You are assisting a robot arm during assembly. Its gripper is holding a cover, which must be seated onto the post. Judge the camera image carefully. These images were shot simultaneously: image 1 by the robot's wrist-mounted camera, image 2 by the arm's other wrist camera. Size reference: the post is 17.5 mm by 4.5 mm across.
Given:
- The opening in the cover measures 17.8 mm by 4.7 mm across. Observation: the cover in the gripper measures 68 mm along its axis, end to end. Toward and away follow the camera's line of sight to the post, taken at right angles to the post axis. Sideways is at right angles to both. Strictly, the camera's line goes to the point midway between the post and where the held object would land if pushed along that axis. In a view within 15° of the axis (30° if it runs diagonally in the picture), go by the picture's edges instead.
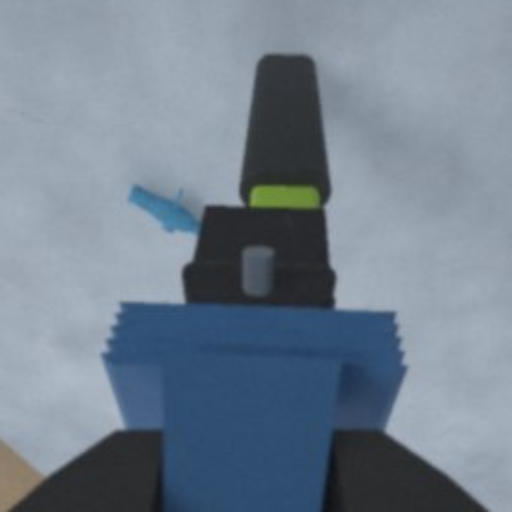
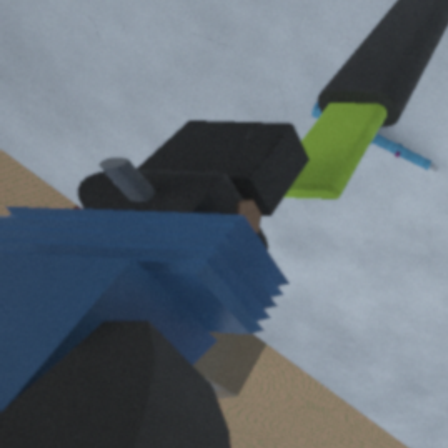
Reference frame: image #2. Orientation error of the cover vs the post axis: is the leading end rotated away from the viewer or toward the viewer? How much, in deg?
Toward, 1 deg
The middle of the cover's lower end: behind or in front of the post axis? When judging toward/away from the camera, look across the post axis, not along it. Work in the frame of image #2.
In front
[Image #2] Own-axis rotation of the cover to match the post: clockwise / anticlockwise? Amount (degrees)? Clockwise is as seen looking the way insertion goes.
0 deg
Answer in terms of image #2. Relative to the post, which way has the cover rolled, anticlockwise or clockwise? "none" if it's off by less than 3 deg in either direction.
none
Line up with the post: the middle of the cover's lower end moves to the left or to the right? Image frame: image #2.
Right
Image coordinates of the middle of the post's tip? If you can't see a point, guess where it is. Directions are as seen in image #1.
(284, 287)
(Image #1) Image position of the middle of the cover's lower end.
(264, 227)
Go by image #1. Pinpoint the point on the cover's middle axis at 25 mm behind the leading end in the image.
(258, 317)
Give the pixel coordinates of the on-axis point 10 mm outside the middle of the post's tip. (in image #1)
(283, 318)
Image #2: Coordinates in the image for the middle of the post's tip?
(301, 194)
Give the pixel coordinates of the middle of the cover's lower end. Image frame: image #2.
(251, 140)
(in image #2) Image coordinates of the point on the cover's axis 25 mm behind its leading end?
(182, 220)
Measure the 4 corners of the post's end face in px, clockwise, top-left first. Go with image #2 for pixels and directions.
(268, 189), (331, 191), (335, 199), (272, 197)
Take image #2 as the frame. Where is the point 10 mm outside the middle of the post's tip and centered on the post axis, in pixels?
(283, 221)
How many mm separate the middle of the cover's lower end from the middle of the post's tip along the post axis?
1.1 mm
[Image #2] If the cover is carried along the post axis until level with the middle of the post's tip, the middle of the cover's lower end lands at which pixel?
(254, 137)
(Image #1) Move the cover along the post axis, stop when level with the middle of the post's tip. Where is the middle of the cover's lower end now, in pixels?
(264, 224)
